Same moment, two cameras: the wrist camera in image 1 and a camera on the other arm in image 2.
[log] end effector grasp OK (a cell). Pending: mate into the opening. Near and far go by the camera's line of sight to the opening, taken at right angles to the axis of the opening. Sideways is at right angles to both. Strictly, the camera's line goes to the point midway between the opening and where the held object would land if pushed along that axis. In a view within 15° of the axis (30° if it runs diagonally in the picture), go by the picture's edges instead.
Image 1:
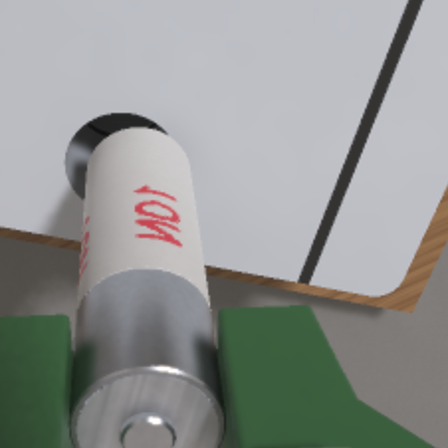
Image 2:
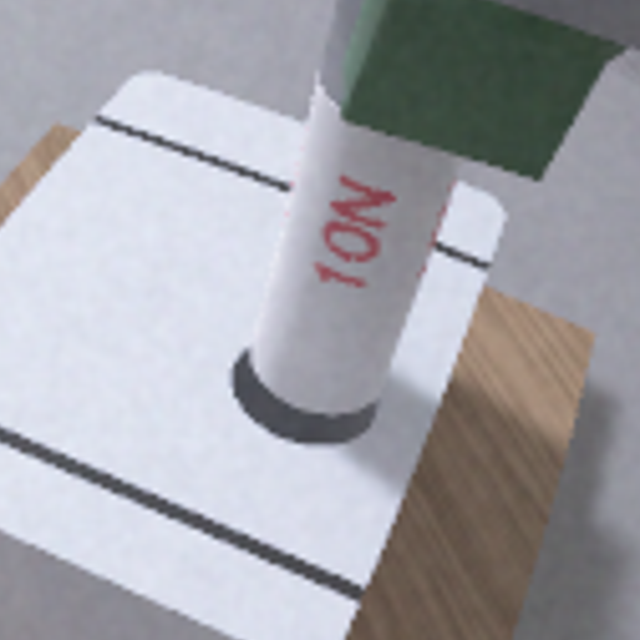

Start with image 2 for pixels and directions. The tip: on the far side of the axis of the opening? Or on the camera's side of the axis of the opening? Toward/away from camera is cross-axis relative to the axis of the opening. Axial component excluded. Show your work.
Image 2: tip at (317, 365), opening at (305, 388)
Image 1: tip at (138, 173), opening at (121, 164)
Let g be the gap along the axis, d the offset away from image 2's camera, and s the offset to the right in image 2
s ≈ 0.4 mm
In image 2 it looks 2.6 mm out along the axis: 0.71 g + 0.7 d = 2.6
In image 1 it looks 2.3 mm across the axis (right is positive): 0.99 d - 0.12 s = 2.3
Solving: g = 1.3 mm, d = 2.4 mm
Answer: far side
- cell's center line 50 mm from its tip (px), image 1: (147, 430)
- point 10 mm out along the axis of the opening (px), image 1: (121, 200)
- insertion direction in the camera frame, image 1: [-0.04, -0.53, 0.85]
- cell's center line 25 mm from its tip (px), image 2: (375, 174)
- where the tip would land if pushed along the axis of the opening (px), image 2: (314, 374)
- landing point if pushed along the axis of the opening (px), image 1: (138, 169)

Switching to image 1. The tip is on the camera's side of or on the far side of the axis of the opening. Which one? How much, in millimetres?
far side, 0.7 mm
